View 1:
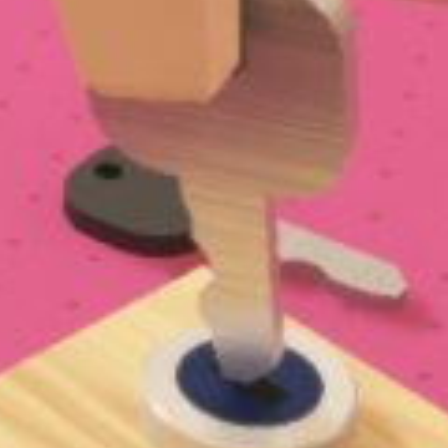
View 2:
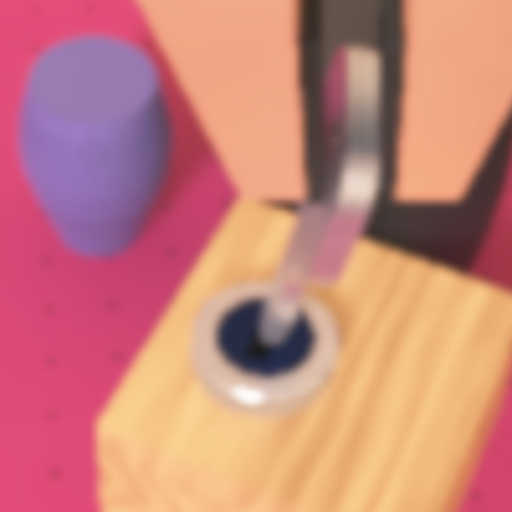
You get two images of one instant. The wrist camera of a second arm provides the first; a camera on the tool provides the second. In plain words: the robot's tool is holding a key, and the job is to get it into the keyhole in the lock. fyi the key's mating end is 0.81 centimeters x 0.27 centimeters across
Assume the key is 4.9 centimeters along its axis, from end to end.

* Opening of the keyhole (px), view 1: (249, 380)
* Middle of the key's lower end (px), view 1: (241, 370)
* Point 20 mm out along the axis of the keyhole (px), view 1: (261, 204)
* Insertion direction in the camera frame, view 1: [0.02, 0.91, 0.40]
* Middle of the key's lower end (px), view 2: (270, 334)
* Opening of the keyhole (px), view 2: (265, 336)
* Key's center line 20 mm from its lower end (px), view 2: (304, 249)
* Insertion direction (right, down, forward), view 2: [-0.08, 0.65, 0.75]
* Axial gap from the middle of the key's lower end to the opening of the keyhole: 1.4 mm
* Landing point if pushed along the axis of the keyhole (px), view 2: (270, 340)
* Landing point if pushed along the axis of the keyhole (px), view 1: (240, 382)
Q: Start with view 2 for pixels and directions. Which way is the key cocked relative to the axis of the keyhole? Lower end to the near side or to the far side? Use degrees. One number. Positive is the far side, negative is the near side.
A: 3
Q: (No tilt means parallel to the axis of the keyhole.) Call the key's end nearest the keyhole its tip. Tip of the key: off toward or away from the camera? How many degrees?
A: Away, 3°
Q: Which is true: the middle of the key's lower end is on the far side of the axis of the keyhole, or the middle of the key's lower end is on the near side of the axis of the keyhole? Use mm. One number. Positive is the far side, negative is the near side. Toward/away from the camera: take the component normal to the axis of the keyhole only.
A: -0.7
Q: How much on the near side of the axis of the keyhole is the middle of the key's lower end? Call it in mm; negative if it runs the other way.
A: 0.7
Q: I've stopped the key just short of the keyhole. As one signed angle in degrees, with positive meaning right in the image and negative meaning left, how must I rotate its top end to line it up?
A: -10°
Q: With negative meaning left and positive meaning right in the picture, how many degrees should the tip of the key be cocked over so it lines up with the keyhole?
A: 10°
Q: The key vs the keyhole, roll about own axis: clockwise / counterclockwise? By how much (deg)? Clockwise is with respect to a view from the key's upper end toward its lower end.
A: Counterclockwise, 23°
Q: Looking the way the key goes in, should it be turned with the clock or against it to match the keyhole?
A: With it
